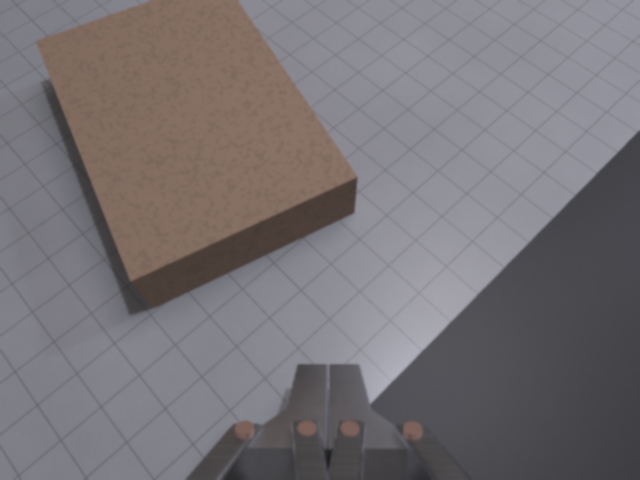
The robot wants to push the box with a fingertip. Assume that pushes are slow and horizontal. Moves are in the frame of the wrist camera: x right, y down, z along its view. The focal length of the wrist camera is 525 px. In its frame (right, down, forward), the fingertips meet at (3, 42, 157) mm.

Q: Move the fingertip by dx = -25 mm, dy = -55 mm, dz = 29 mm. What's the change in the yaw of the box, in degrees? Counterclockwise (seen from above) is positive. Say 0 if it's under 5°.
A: 0

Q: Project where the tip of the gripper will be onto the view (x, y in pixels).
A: (255, 202)
